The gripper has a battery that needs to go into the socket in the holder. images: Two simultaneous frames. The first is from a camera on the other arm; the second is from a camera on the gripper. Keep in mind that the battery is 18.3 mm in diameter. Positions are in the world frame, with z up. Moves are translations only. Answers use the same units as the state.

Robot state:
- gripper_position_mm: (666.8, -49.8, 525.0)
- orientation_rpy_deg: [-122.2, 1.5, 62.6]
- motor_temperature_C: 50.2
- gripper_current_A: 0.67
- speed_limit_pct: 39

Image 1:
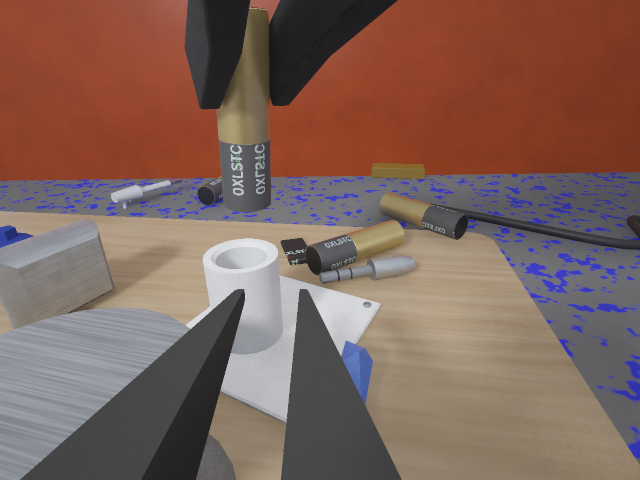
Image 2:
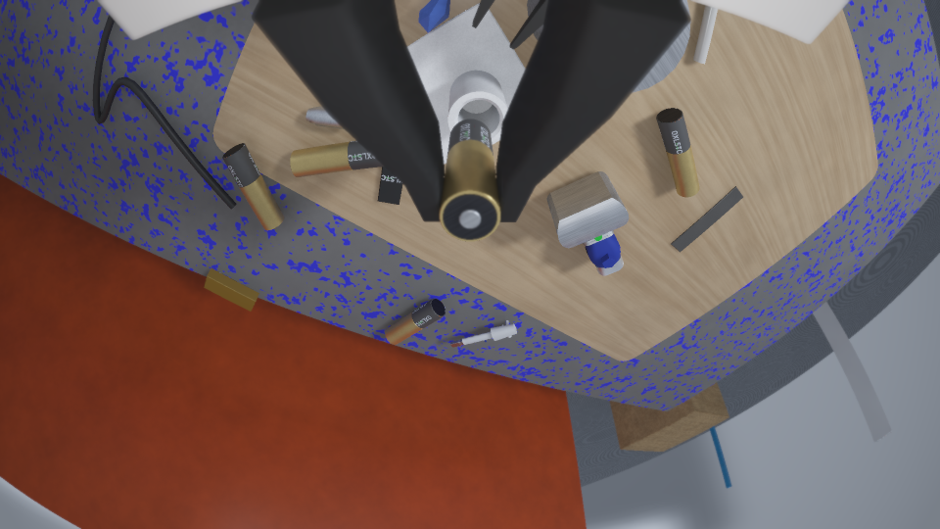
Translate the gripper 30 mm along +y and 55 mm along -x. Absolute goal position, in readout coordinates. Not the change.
(611.8, -19.8, 525.0)
